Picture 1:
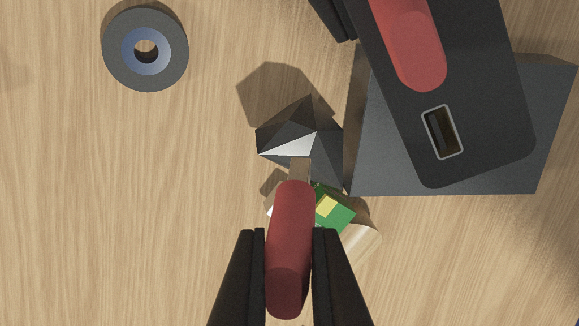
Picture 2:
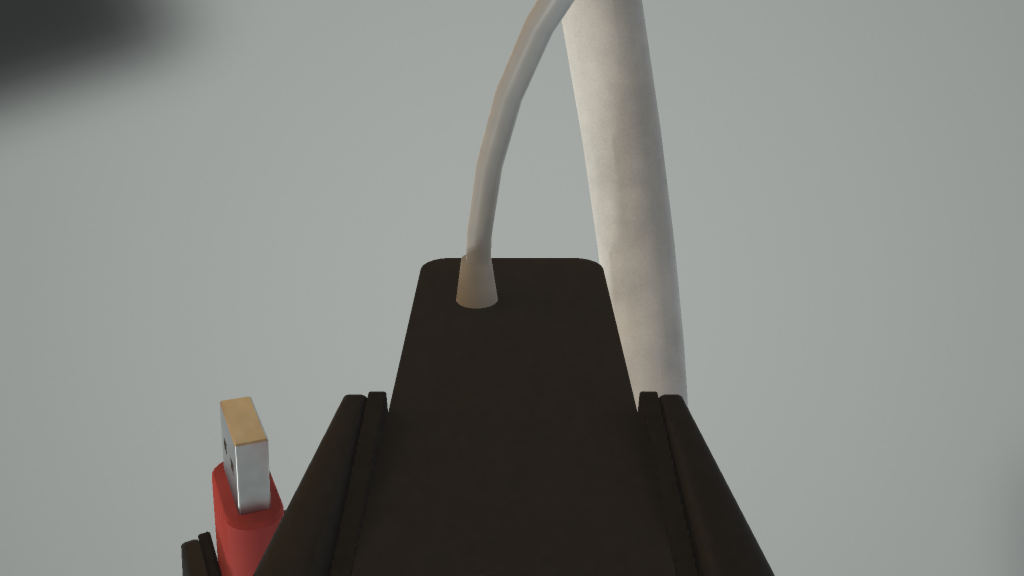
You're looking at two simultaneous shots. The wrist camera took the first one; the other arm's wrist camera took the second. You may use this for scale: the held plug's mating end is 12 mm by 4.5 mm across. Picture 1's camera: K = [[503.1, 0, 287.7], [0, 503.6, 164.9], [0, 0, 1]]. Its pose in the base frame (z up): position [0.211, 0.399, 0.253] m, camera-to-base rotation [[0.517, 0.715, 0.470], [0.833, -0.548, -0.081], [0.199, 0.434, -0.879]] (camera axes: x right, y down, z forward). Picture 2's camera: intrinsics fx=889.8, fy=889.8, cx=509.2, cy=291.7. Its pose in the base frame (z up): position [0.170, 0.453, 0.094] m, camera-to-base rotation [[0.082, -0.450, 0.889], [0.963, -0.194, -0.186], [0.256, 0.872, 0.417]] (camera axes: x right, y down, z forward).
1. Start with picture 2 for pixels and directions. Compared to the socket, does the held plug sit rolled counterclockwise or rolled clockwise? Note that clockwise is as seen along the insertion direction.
Clockwise
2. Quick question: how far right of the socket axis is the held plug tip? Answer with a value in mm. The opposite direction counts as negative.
-33.1
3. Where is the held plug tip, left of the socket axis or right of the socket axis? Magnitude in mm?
Left, 33.1 mm
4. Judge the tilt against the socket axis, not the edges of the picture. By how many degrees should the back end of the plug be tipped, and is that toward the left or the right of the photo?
5°, toward the right.
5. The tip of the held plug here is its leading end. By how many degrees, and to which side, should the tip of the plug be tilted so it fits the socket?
5° to the left
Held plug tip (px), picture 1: x=300, y=178
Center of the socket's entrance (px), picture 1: x=442, y=132
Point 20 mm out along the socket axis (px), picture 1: x=466, y=184
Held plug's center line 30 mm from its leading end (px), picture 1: x=286, y=273
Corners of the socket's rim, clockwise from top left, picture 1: x=422, y=114, x=445, y=105, x=461, y=150, x=440, y=158
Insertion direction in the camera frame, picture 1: [0.04, -0.54, 0.84]
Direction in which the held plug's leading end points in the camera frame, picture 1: [0.11, -0.56, 0.82]
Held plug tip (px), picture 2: x=243, y=419
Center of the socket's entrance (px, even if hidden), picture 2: x=478, y=399
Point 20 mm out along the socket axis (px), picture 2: x=480, y=511
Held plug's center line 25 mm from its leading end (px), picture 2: x=250, y=557
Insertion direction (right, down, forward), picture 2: [0.00, -0.91, -0.42]
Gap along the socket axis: 1.3 mm
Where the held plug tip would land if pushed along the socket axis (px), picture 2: x=242, y=411
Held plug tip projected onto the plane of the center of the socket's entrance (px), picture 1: x=301, y=175
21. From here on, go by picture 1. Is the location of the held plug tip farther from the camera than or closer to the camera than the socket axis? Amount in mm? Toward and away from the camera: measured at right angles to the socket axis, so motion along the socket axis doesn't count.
Farther, 4.0 mm
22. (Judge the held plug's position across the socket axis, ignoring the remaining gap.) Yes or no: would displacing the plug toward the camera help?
Yes
